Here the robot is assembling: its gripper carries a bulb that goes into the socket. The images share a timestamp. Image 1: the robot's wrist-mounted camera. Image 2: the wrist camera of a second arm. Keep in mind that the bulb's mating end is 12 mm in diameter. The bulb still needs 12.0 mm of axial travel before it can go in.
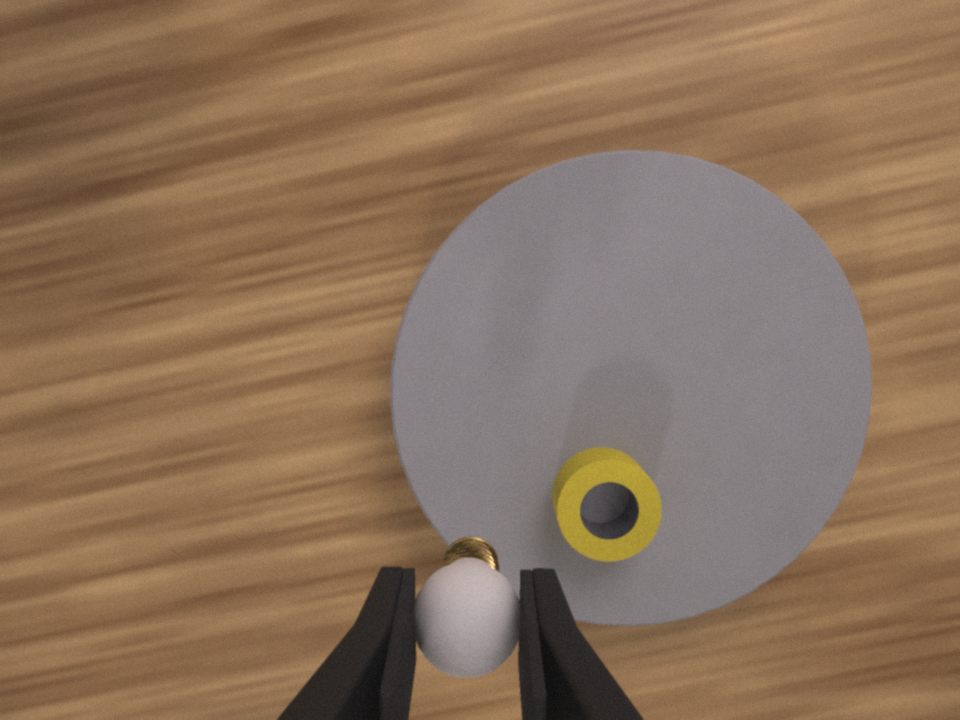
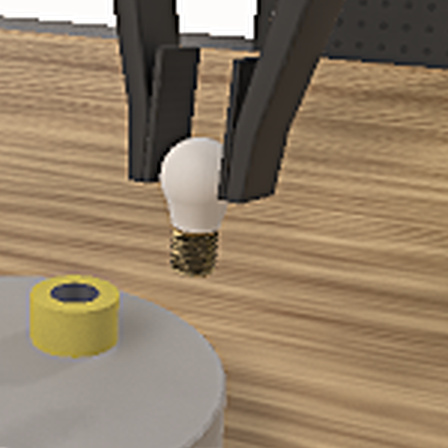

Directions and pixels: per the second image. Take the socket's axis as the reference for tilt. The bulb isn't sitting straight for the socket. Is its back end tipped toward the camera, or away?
Away

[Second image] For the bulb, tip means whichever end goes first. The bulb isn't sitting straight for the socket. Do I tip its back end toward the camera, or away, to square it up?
Toward

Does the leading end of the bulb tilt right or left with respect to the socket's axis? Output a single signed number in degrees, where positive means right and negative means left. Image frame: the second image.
-1.9

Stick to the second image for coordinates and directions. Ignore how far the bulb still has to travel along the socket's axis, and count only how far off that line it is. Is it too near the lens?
Yes

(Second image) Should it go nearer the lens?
No
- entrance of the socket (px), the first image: (609, 510)
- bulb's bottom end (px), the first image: (471, 561)
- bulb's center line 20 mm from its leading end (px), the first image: (468, 605)
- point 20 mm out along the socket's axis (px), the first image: (626, 541)
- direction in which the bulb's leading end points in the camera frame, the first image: [0.03, -0.14, 0.99]
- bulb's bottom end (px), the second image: (192, 269)
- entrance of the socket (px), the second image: (74, 293)
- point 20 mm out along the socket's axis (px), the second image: (75, 223)
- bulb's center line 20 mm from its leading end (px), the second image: (198, 194)
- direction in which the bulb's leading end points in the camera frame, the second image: [-0.05, 0.96, 0.26]
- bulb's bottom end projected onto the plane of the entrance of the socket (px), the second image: (190, 312)
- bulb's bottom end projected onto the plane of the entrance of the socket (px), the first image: (472, 542)
